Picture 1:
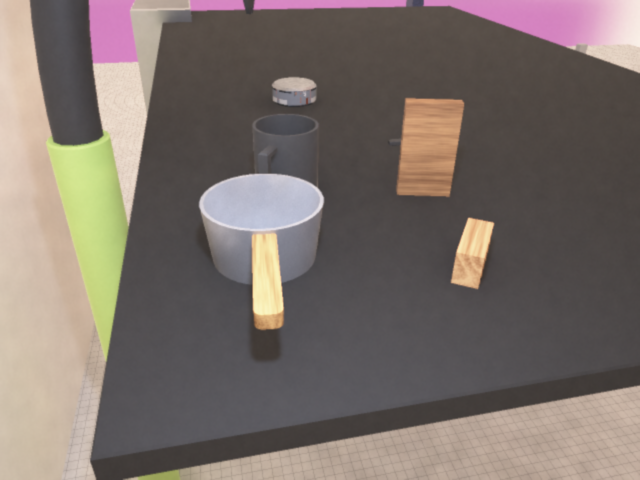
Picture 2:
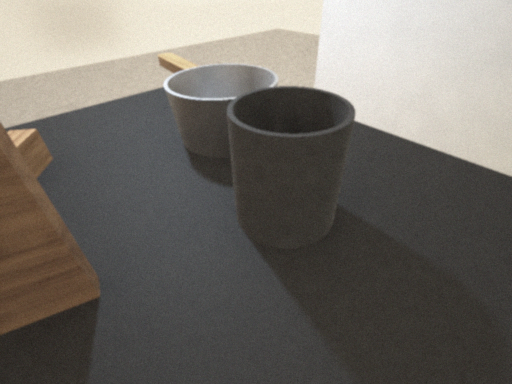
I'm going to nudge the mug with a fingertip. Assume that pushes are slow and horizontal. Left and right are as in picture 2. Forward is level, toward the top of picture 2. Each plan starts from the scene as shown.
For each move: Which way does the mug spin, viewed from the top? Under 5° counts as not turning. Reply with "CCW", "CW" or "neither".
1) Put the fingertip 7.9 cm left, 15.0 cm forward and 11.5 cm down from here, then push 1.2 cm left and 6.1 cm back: CW
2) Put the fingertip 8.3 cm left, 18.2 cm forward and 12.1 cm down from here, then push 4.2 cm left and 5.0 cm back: CCW
